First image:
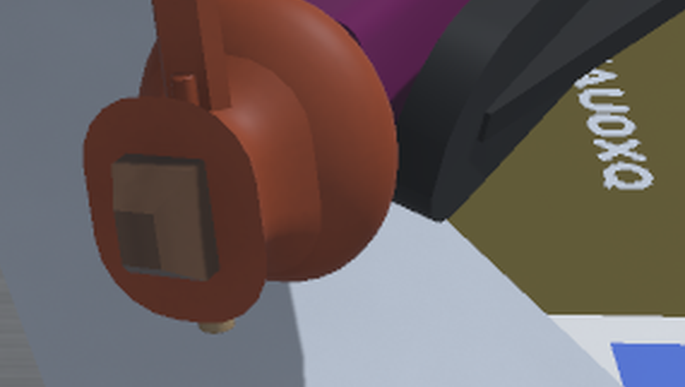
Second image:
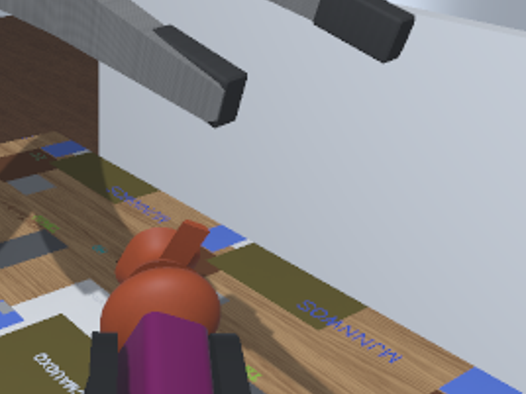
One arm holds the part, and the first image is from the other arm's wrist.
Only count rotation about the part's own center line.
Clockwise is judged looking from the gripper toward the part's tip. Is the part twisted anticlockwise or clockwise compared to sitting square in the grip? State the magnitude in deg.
clockwise, 22°
